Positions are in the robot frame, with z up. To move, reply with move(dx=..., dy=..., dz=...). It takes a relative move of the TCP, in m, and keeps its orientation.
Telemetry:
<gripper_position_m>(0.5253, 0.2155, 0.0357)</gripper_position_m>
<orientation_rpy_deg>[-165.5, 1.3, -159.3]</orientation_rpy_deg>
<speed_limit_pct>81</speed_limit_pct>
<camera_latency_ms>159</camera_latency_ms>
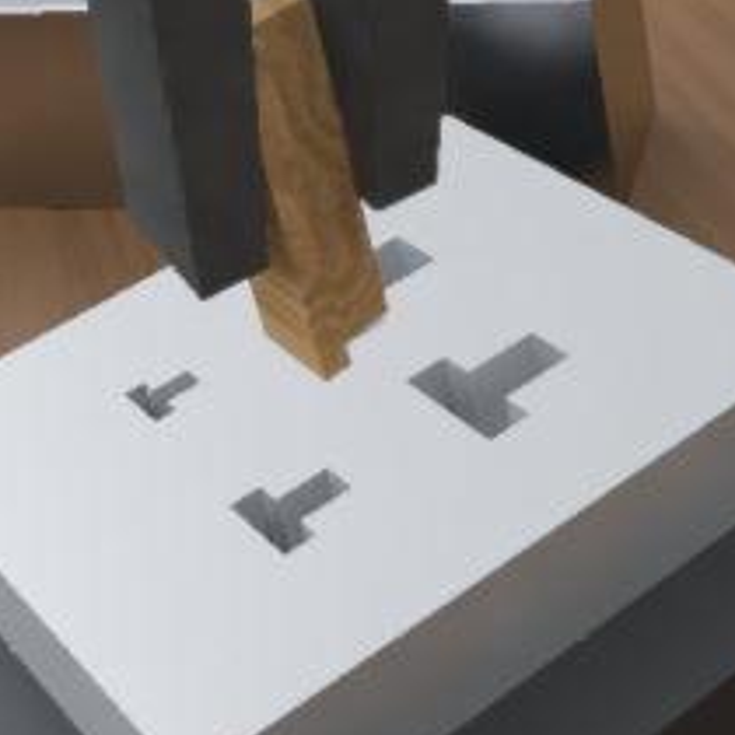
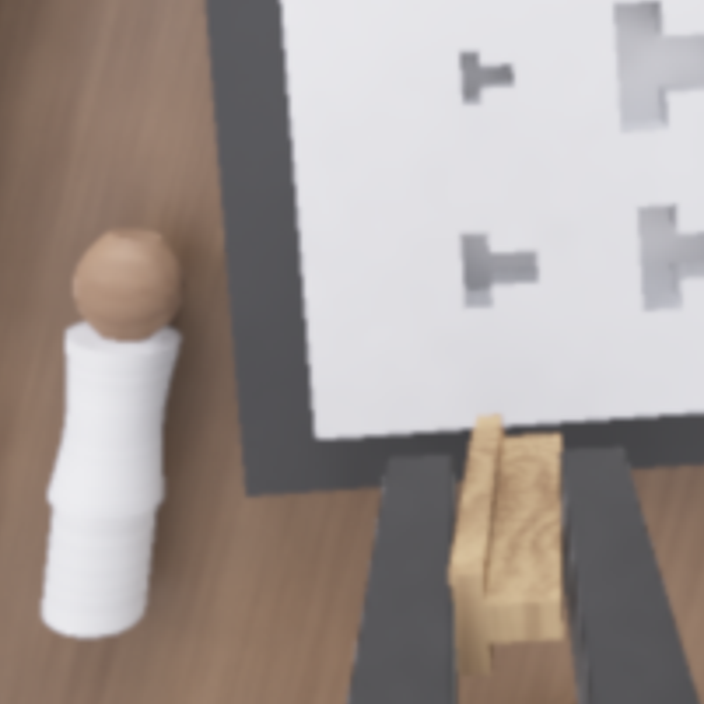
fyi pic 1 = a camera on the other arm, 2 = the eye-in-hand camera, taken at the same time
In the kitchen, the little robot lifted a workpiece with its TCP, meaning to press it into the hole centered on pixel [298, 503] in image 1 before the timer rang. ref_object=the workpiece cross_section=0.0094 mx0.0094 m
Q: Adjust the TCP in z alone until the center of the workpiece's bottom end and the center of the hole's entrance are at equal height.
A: move(dx=0.0000, dy=0.0000, dz=-0.0281)

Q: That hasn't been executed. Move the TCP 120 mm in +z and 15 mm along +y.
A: move(dx=0.0000, dy=0.0150, dz=0.1200)
